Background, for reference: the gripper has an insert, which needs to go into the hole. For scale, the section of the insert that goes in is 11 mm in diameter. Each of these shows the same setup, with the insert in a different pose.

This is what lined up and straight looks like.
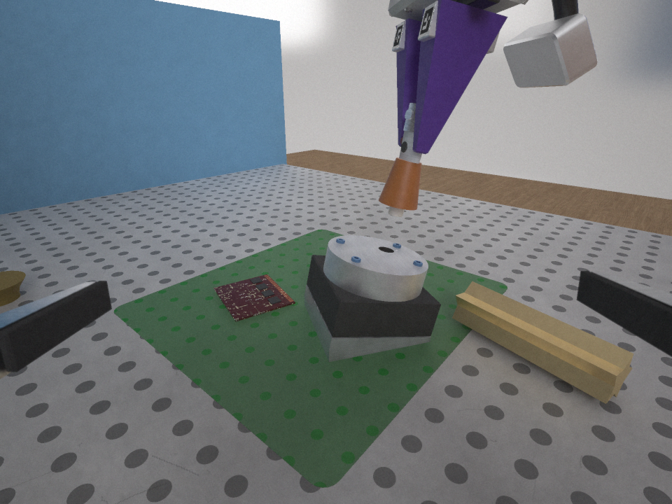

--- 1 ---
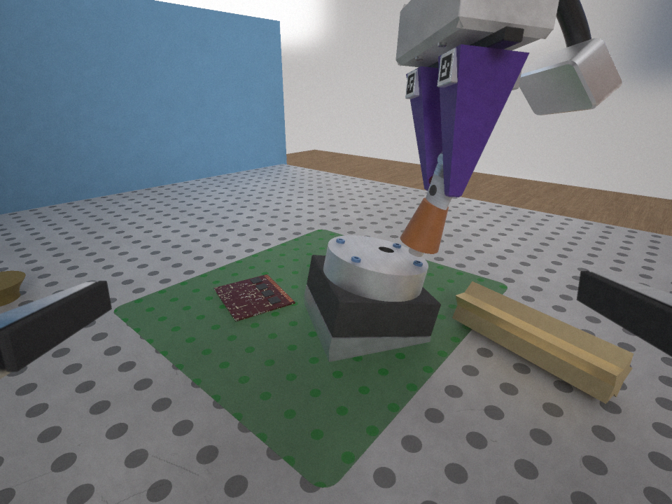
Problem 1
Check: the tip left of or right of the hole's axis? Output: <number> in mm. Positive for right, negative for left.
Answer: +21

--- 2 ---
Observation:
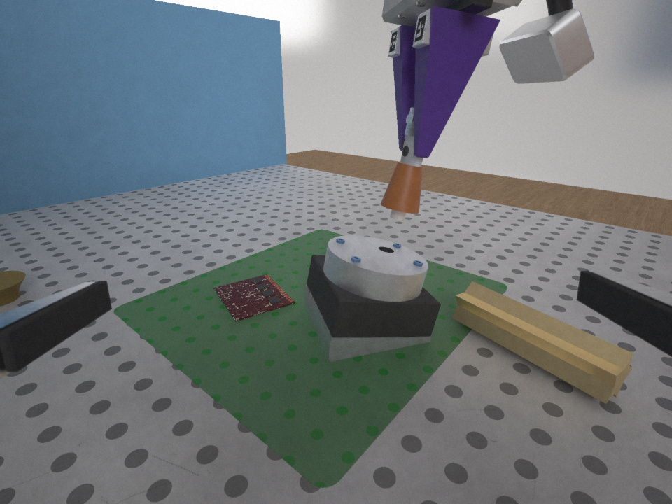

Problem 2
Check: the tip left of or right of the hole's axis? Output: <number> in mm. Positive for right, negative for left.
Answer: +2

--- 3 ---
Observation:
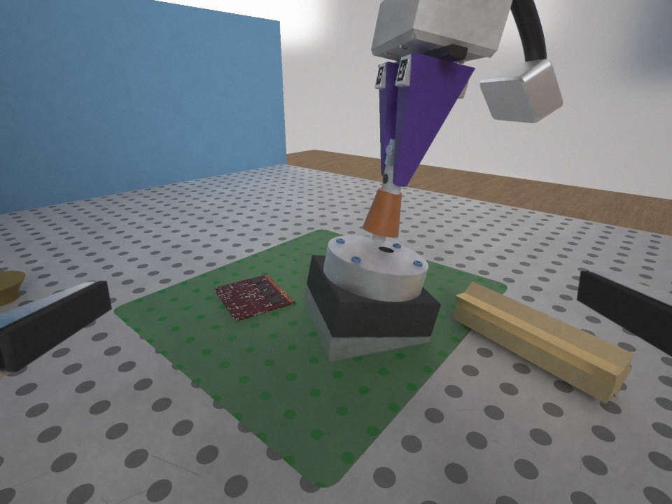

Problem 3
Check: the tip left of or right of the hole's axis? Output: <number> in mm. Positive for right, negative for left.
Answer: -8
